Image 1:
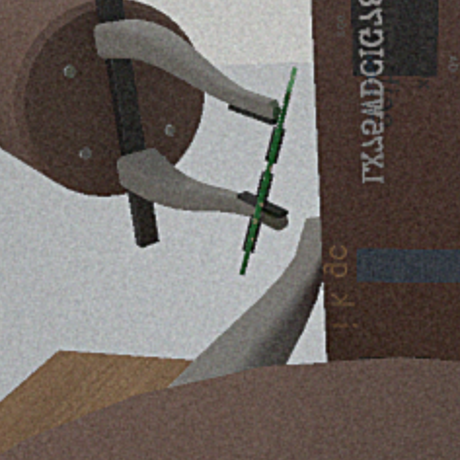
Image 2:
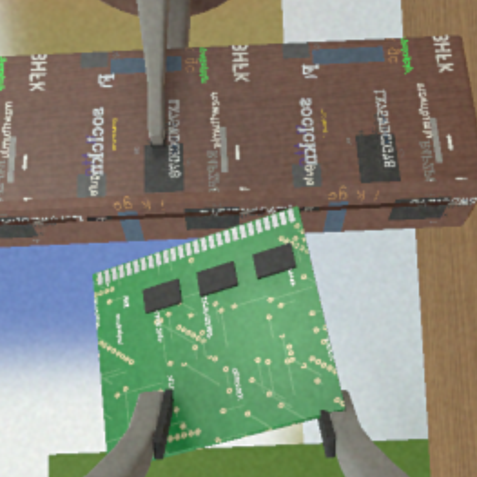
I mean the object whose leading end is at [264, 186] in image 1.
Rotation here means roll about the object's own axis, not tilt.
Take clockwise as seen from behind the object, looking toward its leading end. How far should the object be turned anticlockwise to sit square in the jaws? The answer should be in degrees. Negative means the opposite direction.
-17

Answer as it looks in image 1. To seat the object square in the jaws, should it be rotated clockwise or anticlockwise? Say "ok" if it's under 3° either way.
Anticlockwise

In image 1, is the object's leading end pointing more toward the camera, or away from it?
Toward

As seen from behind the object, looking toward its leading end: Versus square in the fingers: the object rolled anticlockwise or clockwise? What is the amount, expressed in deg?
Anticlockwise, 17°

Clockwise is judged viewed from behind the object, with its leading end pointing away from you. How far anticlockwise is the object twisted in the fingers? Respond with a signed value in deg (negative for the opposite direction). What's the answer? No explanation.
17
